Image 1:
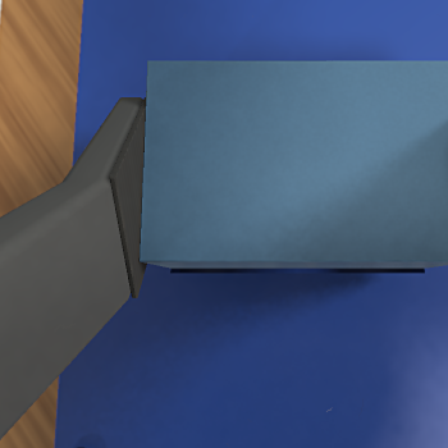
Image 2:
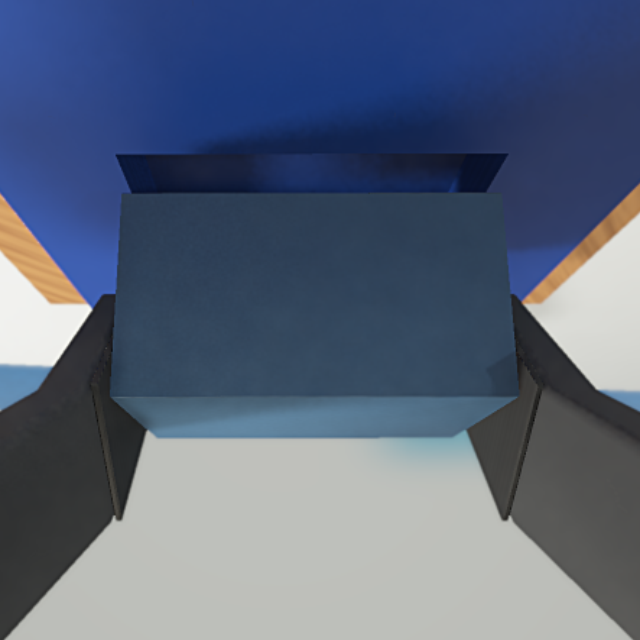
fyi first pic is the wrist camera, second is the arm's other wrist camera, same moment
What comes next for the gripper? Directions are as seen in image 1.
It's lined up and straight, so guide it straight in.
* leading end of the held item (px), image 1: [298, 188]
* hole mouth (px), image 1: [297, 191]
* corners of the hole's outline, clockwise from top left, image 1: [175, 113], [417, 113], [424, 273], [170, 273]
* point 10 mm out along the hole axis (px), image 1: [298, 182]
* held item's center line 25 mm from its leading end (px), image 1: [303, 162]
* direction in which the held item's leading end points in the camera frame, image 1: [0.00, 0.18, 0.98]
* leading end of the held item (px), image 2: [306, 246]
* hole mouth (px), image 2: [306, 216]
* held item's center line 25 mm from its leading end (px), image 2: [308, 399]
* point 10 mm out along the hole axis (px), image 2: [307, 273]
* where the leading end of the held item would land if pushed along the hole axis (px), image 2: [306, 215]
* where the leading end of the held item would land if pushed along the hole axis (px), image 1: [297, 192]
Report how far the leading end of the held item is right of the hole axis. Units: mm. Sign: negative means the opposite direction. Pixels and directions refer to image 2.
0
